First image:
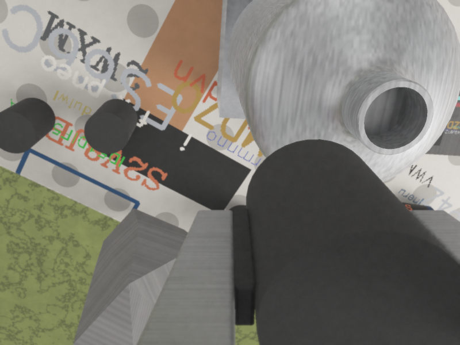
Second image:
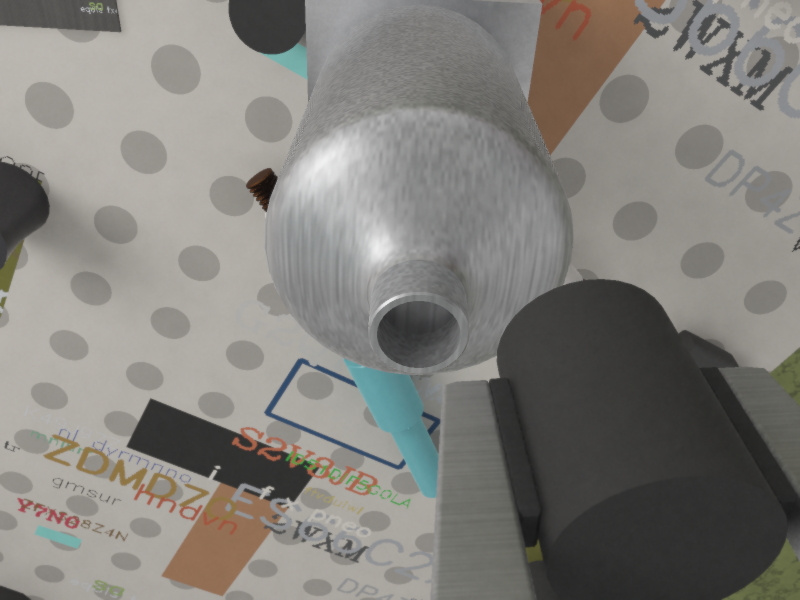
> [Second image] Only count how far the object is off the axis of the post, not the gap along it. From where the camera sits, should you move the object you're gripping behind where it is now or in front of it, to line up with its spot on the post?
Behind
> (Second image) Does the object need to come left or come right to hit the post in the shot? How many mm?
Left, 23.4 mm
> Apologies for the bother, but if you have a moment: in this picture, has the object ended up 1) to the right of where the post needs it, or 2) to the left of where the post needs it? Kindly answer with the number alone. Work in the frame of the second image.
1
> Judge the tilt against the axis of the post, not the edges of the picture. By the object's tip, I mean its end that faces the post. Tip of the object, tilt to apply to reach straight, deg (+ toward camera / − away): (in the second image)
-2.5°
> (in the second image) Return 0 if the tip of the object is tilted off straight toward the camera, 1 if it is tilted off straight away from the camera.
0
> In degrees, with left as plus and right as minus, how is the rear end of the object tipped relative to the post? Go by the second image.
-3.0°
